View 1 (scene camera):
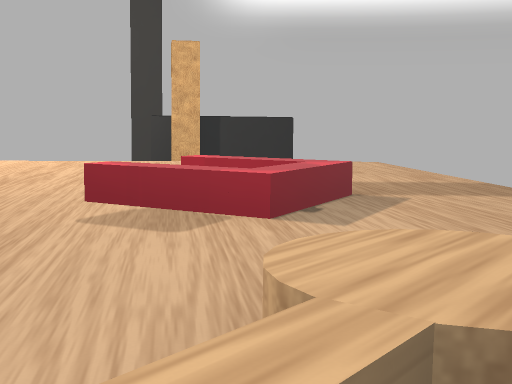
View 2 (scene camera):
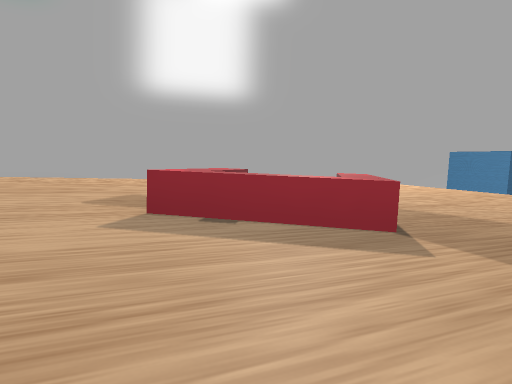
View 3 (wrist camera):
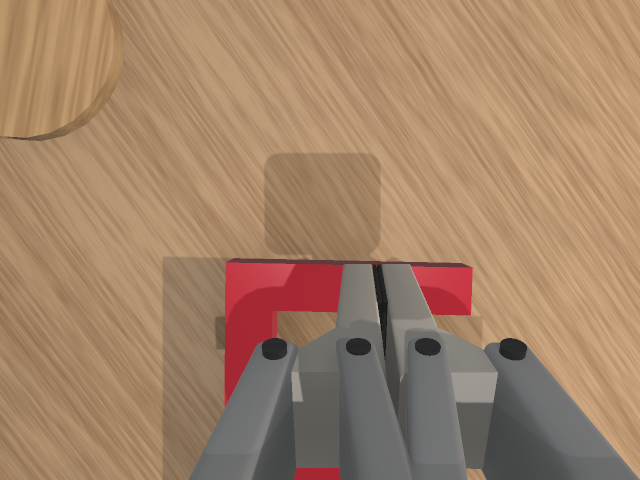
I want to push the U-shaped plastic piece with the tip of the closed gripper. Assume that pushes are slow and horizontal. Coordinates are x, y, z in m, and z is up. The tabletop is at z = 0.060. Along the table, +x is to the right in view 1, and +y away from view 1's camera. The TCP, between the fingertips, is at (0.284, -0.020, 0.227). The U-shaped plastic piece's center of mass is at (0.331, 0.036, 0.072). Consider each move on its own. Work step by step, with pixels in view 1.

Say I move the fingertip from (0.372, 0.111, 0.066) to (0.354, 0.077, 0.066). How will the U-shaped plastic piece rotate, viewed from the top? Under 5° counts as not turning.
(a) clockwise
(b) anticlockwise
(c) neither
Center of mass: (242, 181)
Path: (296, 180) to (274, 184)
The line of the push goes through the center of mass.
That leaves almost no lever to turn it.
Answer: c

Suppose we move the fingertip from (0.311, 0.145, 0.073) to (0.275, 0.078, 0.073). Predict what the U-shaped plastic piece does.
Center of mass: (242, 181)
Path: (221, 167) to (167, 173)
Looking along the push, its line passes 0.070 m right of the center of mass.
Pushing on the right turns it counterclockwise.
Answer: It slides, and turns counterclockwise by about 25° (seen from above).

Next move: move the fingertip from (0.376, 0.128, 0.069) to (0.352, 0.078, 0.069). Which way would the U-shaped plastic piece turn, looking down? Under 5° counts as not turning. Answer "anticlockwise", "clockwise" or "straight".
Center of mass: (242, 181)
Path: (299, 174) to (271, 179)
The line of the push goes through the center of mass.
That leaves almost no lever to turn it.
Answer: straight

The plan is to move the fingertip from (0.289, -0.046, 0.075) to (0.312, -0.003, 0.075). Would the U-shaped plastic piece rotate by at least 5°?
Center of mass: (242, 181)
Path: (159, 189) to (208, 182)
Looking along the push, its line passes 0.001 m right of the center of mass.
That leaves almost no lever to turn it.
Answer: No

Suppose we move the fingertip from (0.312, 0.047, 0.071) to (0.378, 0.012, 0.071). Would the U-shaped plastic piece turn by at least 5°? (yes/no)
Center of mass: (242, 181)
Path: (215, 180) to (315, 187)
Looking along the push, its line passes 0.001 m left of the center of mass.
That leaves almost no lever to turn it.
Answer: no

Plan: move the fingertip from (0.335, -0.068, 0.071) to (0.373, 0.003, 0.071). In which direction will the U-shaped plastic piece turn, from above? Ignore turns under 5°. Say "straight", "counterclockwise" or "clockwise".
Center of mass: (242, 181)
Path: (246, 202) to (309, 188)
Looking along the push, its line passes 0.052 m right of the center of mass.
Pushing on the right turns it counterclockwise.
Answer: counterclockwise
